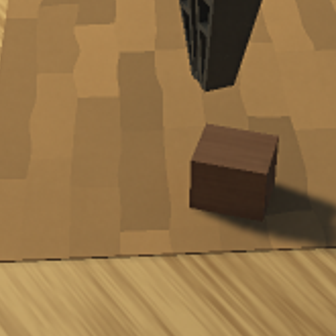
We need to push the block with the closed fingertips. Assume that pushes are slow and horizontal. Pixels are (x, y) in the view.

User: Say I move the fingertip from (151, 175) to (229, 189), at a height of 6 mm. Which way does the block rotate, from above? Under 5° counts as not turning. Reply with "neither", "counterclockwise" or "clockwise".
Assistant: counterclockwise
